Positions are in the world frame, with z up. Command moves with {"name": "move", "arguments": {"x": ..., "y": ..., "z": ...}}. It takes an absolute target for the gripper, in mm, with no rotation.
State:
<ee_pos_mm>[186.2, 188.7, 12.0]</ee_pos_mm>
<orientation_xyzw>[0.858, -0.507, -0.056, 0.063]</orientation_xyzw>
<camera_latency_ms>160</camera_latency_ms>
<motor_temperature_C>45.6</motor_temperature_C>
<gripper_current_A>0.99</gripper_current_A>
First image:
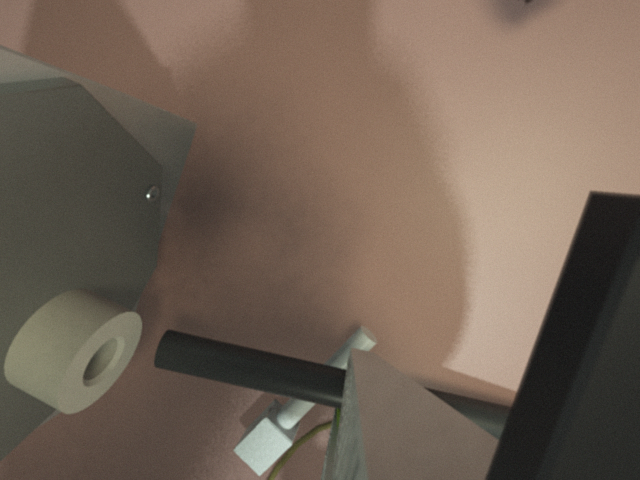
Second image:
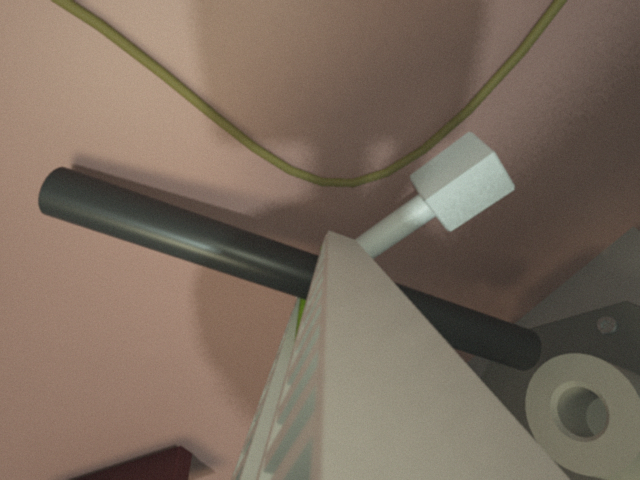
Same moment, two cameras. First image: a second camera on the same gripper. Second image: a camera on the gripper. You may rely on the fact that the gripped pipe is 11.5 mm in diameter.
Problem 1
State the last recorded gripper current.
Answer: 0.99 A
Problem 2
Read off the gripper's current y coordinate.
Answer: 188.7
